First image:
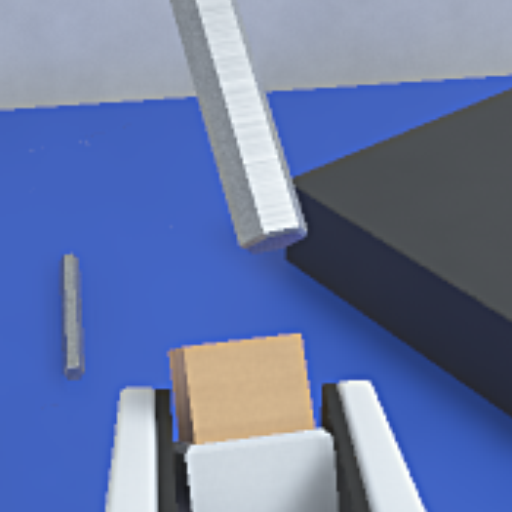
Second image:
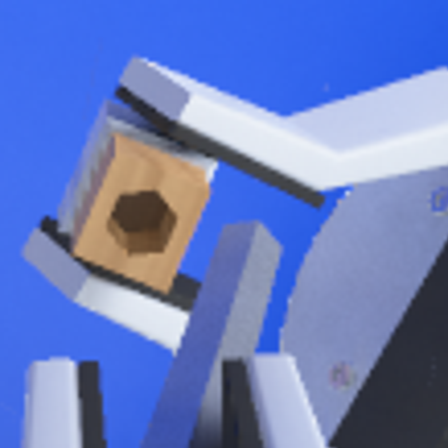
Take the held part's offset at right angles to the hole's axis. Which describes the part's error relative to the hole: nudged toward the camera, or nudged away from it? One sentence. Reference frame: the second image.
It's nudged away from the camera.
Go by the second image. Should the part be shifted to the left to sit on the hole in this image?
Yes
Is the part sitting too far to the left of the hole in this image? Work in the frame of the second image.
No
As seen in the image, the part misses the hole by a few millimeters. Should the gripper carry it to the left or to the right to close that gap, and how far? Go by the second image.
To the left, 11.7 mm
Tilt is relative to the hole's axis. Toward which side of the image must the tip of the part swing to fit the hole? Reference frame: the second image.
Left
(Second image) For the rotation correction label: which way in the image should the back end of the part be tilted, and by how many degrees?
Right, 12°
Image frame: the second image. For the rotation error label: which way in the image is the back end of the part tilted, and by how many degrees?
Left, 12°
